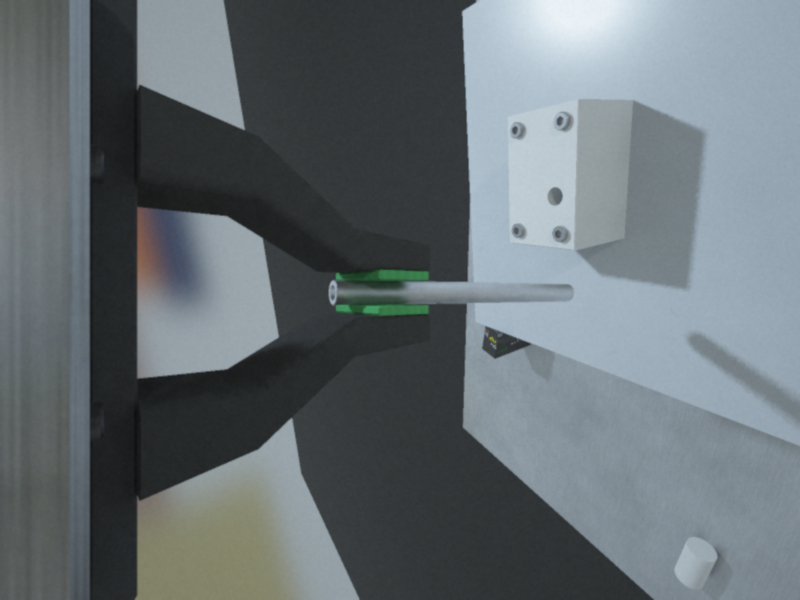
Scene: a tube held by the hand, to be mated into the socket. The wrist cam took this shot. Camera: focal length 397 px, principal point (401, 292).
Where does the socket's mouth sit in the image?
(554, 196)
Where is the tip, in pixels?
(566, 292)
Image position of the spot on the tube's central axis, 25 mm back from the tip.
(512, 292)
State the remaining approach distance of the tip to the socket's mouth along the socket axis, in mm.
4 mm
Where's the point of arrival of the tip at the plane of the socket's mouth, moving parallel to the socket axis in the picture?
(574, 290)
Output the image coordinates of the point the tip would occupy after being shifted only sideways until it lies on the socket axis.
(546, 197)
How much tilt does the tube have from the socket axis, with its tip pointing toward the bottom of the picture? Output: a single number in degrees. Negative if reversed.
12
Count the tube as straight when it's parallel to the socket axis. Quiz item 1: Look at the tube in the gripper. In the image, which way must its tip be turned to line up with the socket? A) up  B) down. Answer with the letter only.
A
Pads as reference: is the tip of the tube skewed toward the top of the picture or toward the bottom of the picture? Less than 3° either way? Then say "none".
none
